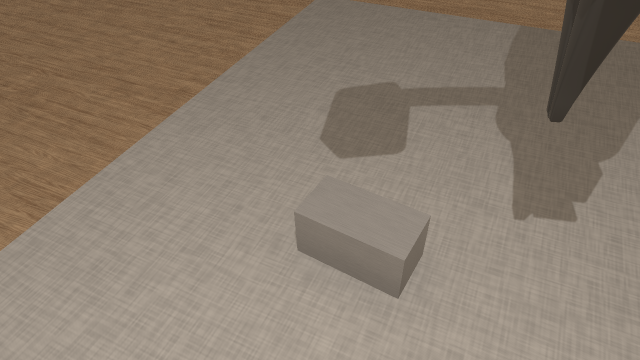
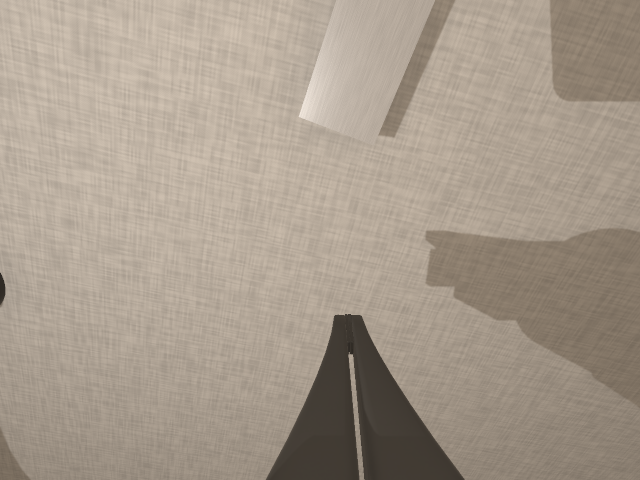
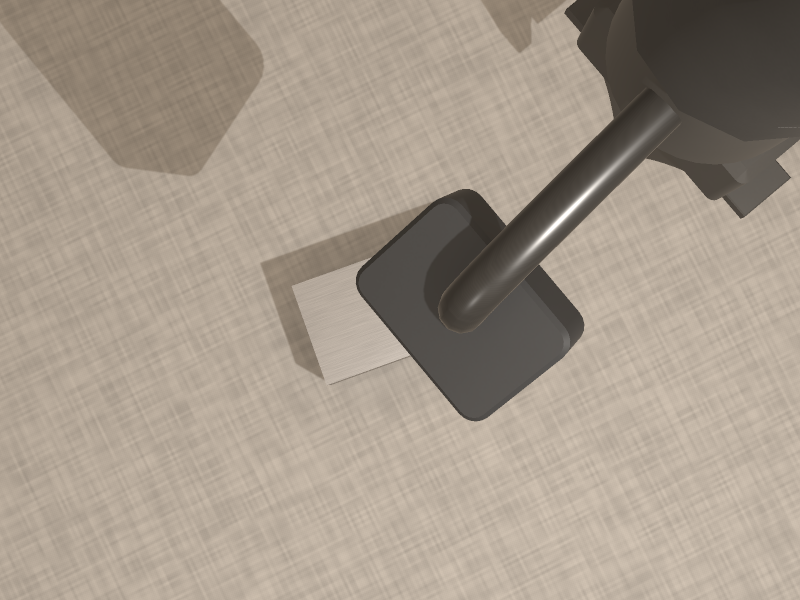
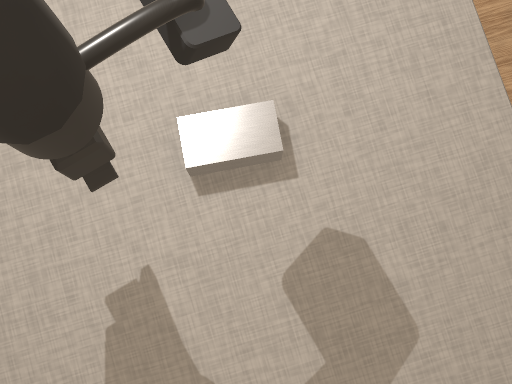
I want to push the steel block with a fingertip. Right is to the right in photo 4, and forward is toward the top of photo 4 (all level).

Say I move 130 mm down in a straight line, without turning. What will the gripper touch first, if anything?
Nothing
